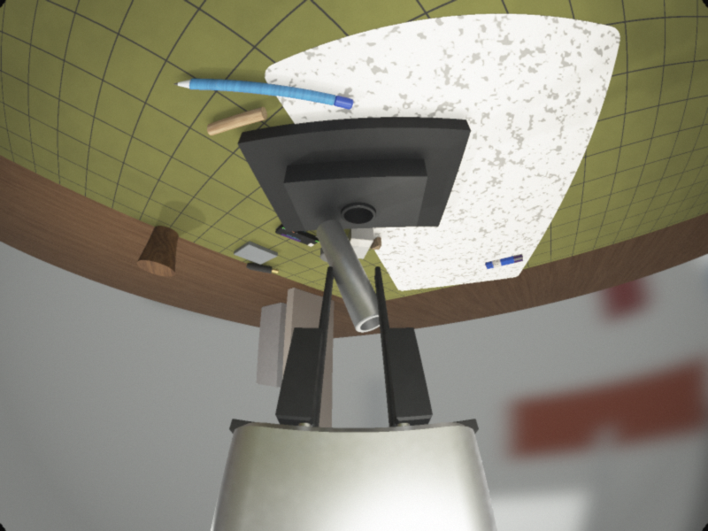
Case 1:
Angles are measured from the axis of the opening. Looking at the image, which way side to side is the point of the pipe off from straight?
Left
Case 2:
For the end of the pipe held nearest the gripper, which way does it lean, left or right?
right
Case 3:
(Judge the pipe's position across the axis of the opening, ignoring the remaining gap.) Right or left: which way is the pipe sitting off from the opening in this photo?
left
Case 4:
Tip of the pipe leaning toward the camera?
No
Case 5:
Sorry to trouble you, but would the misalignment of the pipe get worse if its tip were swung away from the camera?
Yes
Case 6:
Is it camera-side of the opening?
No.
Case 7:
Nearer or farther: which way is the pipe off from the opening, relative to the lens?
Farther
